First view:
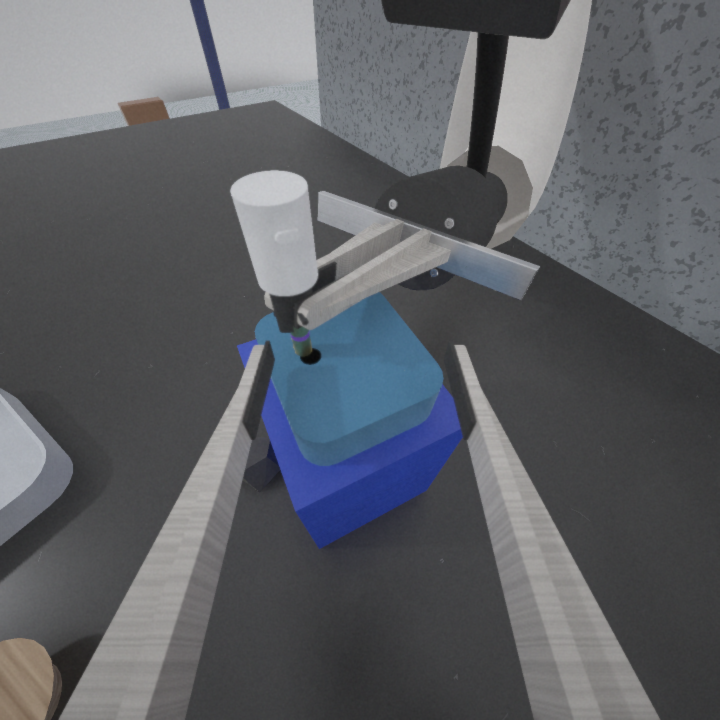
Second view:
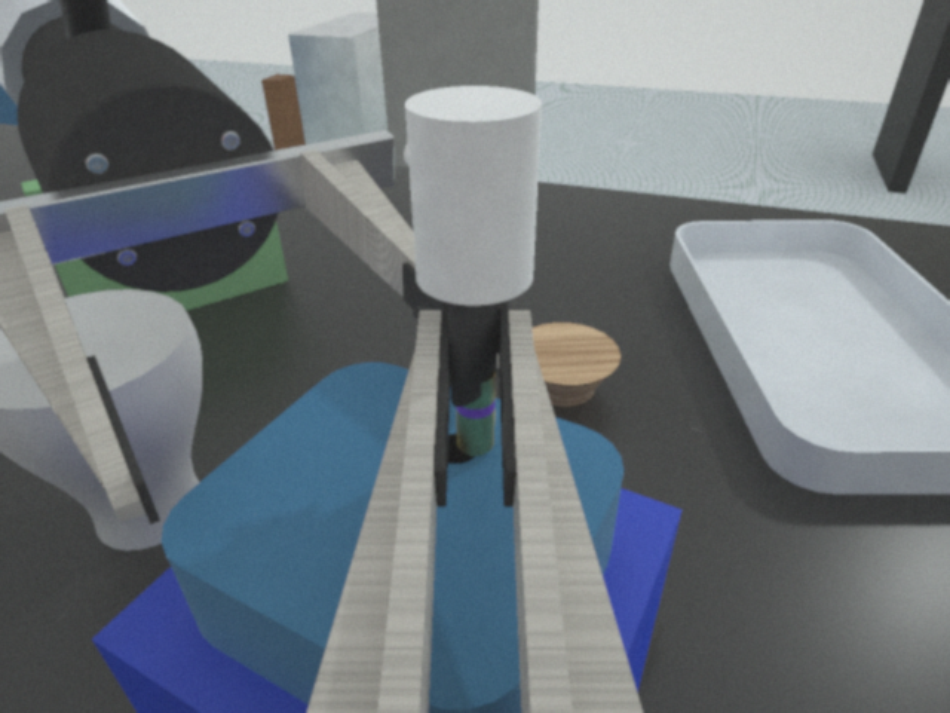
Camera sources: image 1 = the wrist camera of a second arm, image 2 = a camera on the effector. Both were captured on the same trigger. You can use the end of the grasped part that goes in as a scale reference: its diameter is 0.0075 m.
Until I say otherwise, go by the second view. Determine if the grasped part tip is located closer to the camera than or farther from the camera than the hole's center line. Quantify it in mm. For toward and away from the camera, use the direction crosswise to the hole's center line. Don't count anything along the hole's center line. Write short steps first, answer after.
The second view: bottom at (475, 443), hole at (456, 448)
The first view: bottom at (303, 349), hole at (310, 356)
Let g be the gap along the axis, d the offset away from the second view's camera, and s the offset to the right in the second view
s ≈ 3.9 mm
In the second view it looks 0.8 mm out along the axis: 0.73 g + 0.68 d - 0.01 s = 0.8
In the first view it looks 3.1 mm out along the axis: 0.63 g - 0.54 d + 0.56 s = 3.1
Solving: g = 1.3 mm, d = -0.2 mm
Final answer: 0.2 mm closer
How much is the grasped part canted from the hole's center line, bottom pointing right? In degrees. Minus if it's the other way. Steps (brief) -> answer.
Bottom at (475, 443)
50 mm back along its center line: (474, 208)
If it were straight, that would be at (470, 208)
The difference has a component of 3.3 px right
At about 6.34 px/mm, that's 3.3 / 6.34 = 0.5 mm
Its back end leans asin(0.5 / 50) = 1° that way, so its bottom points left
Final answer: -1
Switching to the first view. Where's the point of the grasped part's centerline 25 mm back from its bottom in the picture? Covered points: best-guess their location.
(294, 305)
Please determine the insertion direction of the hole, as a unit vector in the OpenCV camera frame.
[-0.02, 0.59, 0.81]
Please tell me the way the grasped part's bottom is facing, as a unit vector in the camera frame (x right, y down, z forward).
[-0.01, 0.59, 0.80]
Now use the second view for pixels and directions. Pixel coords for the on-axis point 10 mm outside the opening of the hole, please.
(454, 410)
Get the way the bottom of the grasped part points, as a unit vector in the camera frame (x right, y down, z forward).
[0.01, 0.82, 0.57]
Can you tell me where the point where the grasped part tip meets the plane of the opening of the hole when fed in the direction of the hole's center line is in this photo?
(475, 448)
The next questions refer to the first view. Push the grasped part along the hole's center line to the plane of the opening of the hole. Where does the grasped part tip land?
(303, 351)
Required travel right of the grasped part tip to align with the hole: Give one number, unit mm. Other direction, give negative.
2.5
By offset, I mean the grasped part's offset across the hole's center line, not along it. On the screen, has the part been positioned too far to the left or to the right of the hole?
It has been positioned too far to the left.
